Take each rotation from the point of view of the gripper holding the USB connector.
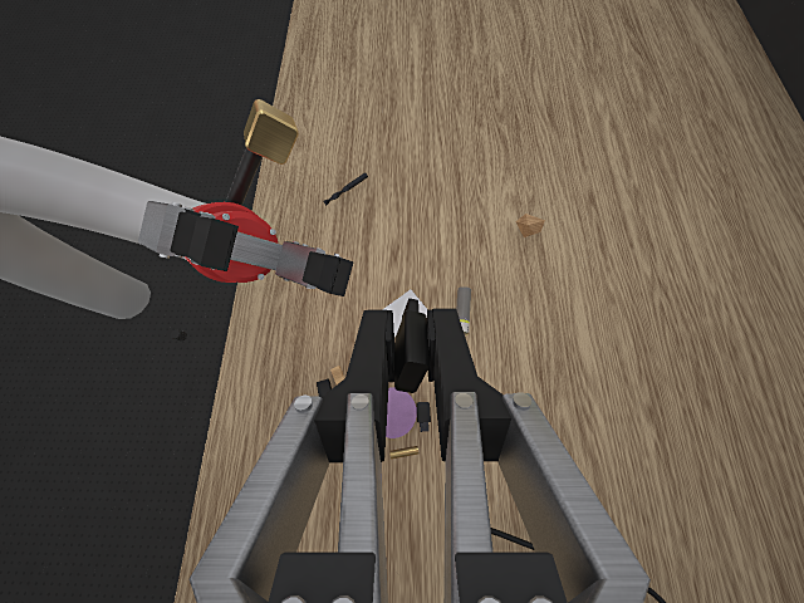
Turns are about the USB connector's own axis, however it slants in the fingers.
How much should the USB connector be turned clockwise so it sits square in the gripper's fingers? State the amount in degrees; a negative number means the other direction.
-17
